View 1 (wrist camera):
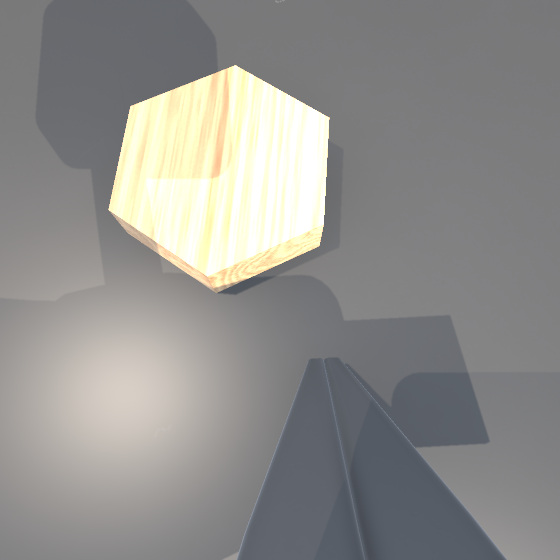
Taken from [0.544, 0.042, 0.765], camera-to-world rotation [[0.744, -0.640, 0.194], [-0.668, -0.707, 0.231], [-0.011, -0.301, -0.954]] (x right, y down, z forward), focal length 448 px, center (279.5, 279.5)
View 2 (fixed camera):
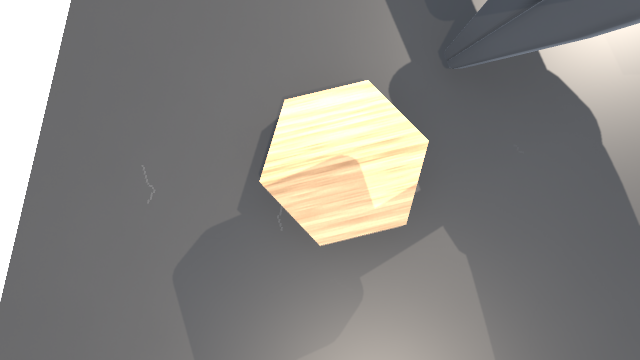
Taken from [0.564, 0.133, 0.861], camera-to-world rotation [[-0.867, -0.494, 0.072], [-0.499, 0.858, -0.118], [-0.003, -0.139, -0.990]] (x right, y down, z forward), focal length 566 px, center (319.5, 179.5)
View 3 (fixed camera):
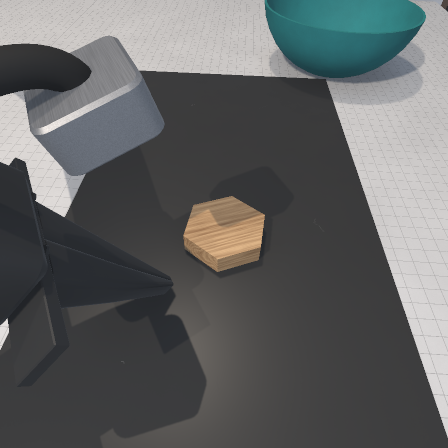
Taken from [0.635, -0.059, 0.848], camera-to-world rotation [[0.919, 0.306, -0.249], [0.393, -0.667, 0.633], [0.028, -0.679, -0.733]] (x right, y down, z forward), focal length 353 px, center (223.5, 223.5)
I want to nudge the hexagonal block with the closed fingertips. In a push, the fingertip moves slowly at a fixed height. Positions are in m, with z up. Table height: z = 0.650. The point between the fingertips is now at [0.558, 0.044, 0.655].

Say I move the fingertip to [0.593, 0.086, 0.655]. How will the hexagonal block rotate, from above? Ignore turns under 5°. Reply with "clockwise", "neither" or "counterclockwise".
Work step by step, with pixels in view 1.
The push goes from [323, 371] to [309, 174].
In view 1, it goes mostly up.
The center of mass is at [225, 176]. Projected to the push's height, it's at [227, 181].
The push's line passes right of the center of mass.
Pushing up, right of the center of mass, turns it counterclockwise.
Answer: counterclockwise
